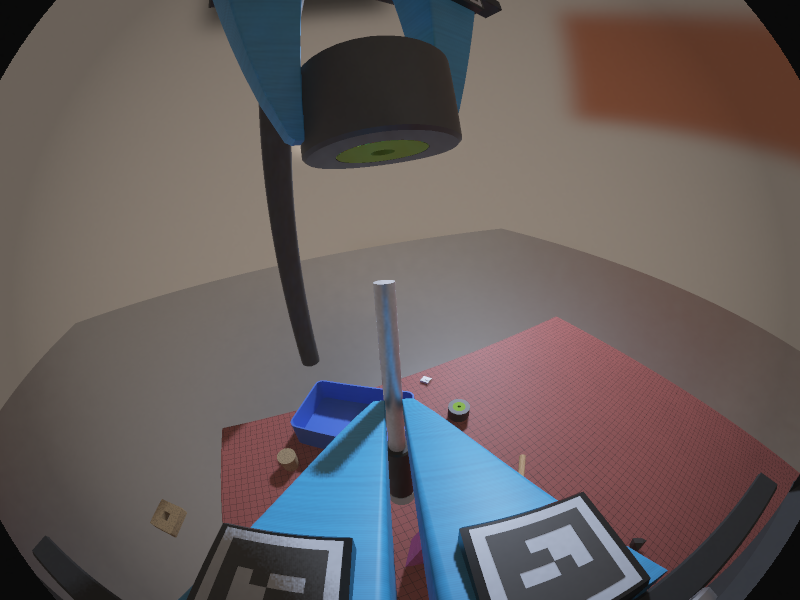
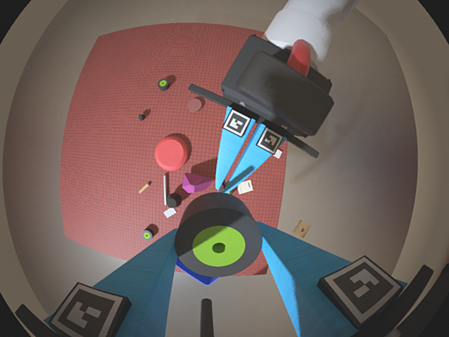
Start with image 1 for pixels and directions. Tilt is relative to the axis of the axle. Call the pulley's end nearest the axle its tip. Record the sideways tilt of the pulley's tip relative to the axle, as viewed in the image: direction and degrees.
Right, 4°

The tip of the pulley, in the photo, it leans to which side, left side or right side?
right

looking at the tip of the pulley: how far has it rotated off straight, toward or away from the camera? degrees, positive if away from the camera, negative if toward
+2°

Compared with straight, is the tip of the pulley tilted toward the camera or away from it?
The tip is tilted 2° away from the camera.

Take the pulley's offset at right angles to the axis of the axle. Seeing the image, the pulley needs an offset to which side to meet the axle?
The left

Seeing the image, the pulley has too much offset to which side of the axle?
The right

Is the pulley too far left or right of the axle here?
right

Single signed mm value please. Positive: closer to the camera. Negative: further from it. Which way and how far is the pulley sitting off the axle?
2

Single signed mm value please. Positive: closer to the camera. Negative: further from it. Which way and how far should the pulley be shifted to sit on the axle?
-2
